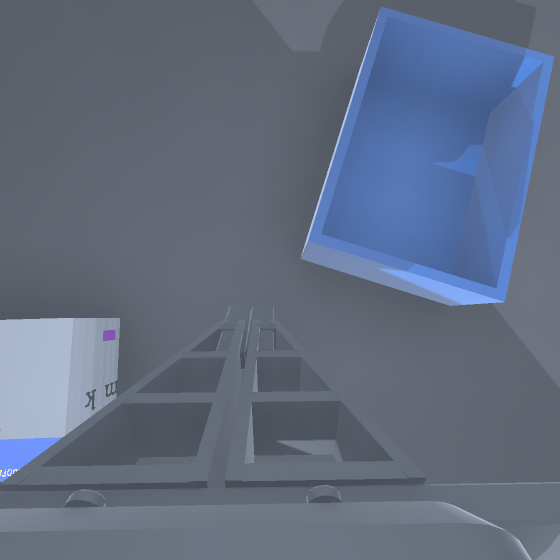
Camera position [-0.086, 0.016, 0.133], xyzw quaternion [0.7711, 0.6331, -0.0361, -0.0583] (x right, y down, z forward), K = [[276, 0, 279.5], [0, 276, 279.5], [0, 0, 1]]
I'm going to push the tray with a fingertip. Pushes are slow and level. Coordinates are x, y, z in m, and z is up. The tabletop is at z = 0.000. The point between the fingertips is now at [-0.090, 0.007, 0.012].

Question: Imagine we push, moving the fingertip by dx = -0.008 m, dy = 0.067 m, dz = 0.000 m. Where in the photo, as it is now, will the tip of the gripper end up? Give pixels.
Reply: [395, 265]

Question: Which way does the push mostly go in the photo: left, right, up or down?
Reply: right

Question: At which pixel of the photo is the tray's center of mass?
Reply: [412, 170]

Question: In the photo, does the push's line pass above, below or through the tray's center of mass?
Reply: Below it

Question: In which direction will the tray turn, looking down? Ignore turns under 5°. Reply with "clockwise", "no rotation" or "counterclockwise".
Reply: counterclockwise

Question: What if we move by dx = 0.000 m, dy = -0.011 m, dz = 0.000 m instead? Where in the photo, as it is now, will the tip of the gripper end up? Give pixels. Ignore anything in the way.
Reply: [227, 318]

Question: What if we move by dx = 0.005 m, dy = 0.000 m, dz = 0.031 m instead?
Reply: [246, 327]
